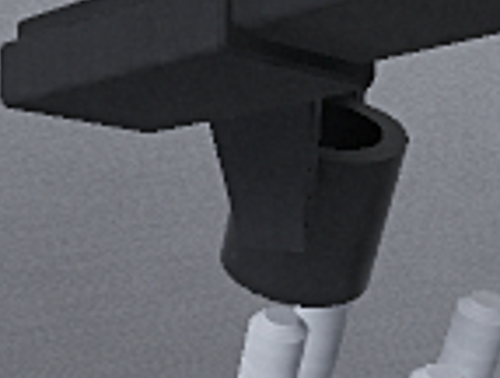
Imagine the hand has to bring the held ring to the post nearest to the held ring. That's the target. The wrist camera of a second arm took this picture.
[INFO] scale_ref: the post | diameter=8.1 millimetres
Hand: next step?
It's lined up and straight, so slide it straight on.
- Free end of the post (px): [281, 315]
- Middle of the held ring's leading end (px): [294, 268]
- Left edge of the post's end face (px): [264, 312]
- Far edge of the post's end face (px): [283, 307]
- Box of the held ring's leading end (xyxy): [219, 231, 368, 309]
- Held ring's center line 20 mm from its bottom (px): [327, 128]
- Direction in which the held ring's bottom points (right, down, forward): [-0.11, 0.78, 0.61]
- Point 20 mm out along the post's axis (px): [313, 181]
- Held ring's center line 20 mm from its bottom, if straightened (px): [326, 128]
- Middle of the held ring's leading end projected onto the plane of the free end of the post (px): [283, 313]
